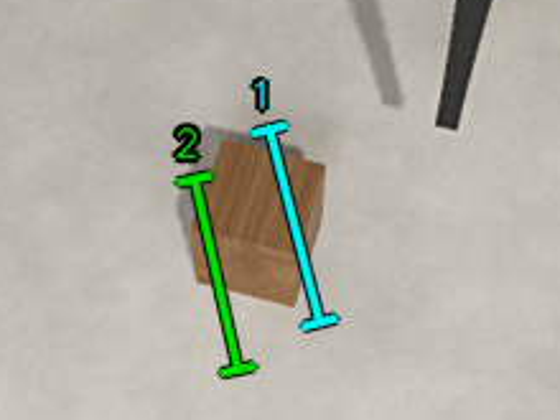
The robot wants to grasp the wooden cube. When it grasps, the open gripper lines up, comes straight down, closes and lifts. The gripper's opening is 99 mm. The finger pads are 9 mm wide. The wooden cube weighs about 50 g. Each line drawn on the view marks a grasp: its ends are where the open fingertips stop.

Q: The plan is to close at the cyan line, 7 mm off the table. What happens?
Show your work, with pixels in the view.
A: Open fingertips: [269, 129] and [319, 322]
Way in: clear.
The fingers overlap it by 37 mm from their tips.
They meet a corner or a slope.
That's too steep for friction to hold.
Answer: It slips out as the fingers close.
